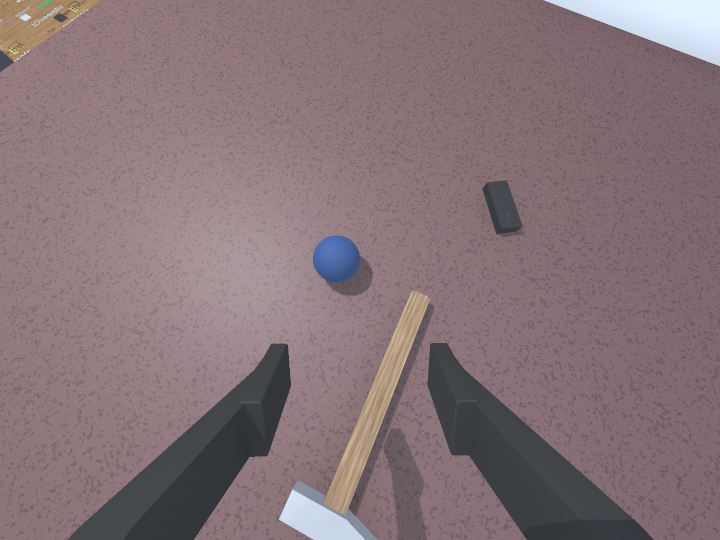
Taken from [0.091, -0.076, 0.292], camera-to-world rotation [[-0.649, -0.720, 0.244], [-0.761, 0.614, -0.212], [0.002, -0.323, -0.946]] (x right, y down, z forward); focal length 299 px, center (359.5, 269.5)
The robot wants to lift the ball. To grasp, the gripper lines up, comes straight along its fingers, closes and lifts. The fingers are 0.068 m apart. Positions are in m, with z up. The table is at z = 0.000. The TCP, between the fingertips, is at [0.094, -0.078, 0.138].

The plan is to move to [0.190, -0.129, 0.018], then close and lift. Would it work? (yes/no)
yes

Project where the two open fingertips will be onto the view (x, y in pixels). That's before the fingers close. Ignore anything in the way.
[300, 254] and [369, 254]

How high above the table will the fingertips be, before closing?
0.018 m

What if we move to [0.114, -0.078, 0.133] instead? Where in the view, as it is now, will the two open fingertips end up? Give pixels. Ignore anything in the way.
[268, 334] and [398, 333]

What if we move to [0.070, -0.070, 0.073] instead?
[322, 404] and [423, 403]

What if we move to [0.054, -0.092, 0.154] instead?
[364, 416] and [527, 416]

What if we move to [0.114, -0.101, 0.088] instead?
[315, 320] and [415, 319]
